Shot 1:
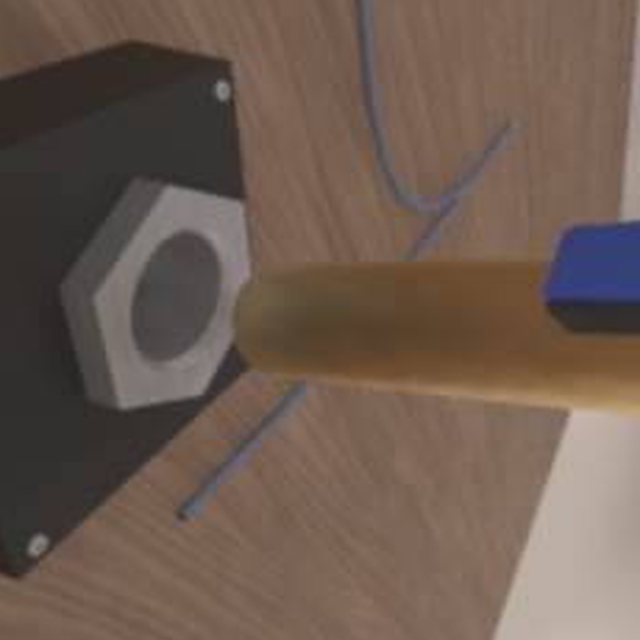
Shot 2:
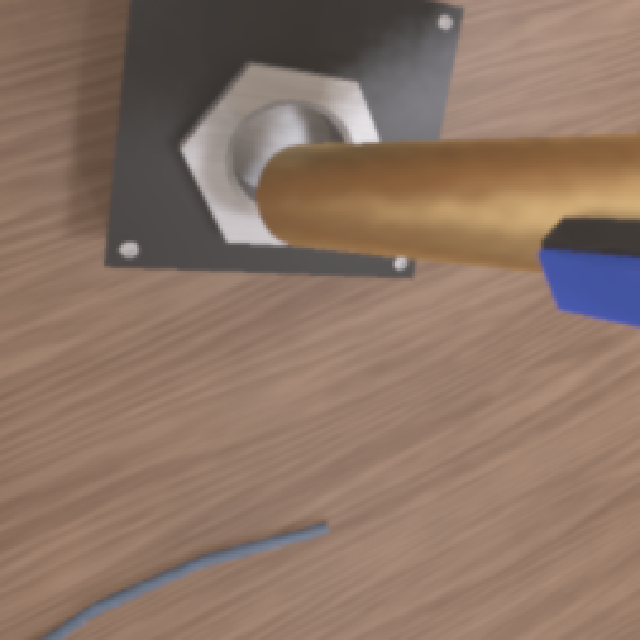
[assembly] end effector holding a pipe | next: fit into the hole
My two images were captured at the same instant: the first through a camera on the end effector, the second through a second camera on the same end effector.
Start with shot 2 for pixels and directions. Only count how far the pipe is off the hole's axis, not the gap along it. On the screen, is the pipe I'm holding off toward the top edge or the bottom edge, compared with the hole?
bottom
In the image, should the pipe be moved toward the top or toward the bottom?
Top
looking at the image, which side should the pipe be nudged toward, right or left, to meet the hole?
right
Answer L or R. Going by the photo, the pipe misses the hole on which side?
L
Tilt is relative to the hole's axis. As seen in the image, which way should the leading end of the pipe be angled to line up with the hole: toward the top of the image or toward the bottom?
top
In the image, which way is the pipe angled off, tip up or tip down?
Tip down
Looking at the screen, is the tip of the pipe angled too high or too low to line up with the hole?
Too low
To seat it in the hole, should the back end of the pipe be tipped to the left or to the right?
left
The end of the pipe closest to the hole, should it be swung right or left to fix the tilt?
It should be swung right.
